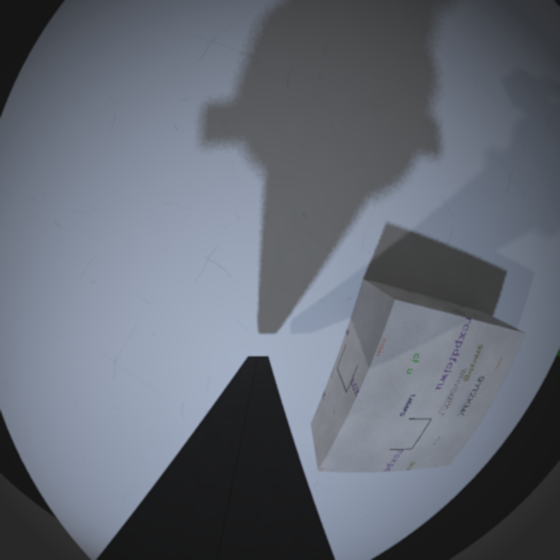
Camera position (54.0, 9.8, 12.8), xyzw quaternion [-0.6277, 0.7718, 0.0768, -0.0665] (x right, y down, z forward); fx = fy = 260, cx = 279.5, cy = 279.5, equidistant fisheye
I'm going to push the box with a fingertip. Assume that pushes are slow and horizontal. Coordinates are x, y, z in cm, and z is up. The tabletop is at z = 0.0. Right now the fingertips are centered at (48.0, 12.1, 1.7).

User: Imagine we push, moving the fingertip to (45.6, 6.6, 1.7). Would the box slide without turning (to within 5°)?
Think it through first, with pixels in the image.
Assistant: The push goes from (258, 361) to (370, 379).
In the image, it goes mostly right.
The center of mass is at (419, 388). Projected to the push's height, it's at (416, 385).
The push's line passes through the center of mass.
Pushing right, through the center of mass, slides it with almost no turn.
Answer: Yes.

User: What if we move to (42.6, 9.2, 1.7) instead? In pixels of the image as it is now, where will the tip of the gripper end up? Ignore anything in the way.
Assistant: (329, 428)
